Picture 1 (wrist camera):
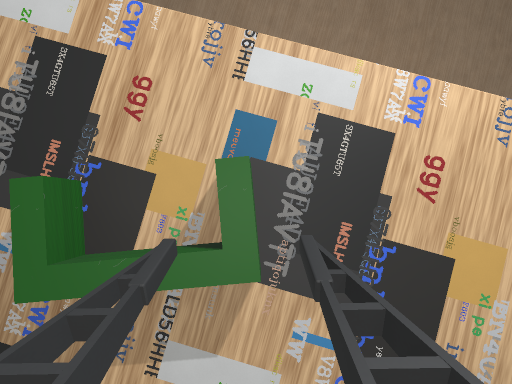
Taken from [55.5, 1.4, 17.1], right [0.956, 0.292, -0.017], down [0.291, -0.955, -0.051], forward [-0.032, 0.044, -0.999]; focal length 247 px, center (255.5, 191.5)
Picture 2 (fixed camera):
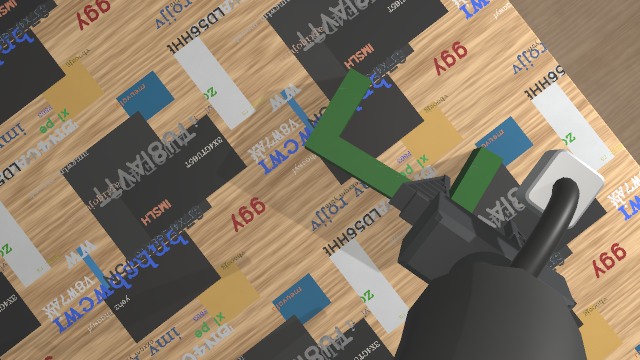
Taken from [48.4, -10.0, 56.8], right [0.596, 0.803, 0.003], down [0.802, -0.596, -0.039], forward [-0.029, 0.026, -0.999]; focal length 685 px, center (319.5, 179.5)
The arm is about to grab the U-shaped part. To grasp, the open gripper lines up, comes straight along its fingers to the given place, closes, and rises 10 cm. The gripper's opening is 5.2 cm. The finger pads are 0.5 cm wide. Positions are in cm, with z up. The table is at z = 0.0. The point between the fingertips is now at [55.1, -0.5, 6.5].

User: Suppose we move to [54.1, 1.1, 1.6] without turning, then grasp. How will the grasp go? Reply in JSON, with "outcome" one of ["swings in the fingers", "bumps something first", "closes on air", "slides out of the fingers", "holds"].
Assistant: {"outcome": "holds"}

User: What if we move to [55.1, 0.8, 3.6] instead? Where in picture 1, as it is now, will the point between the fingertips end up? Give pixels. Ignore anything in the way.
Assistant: [249, 212]

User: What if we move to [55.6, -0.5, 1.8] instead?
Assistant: [252, 234]

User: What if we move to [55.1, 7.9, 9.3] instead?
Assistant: [305, 13]
